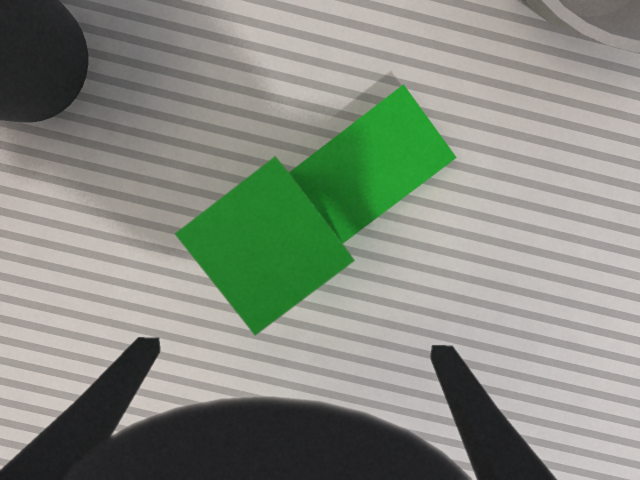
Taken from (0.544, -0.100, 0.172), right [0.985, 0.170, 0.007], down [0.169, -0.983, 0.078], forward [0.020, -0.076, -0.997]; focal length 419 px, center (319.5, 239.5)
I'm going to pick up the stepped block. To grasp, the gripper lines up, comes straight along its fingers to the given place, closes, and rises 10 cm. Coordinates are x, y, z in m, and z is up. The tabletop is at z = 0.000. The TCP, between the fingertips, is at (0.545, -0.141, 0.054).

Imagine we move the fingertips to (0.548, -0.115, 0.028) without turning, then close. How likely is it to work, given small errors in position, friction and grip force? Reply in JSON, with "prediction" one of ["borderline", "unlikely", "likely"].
{"prediction": "unlikely"}

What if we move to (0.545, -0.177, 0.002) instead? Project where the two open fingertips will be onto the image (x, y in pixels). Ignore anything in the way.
(194, 387) and (380, 392)

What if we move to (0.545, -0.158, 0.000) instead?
(202, 342) and (388, 346)
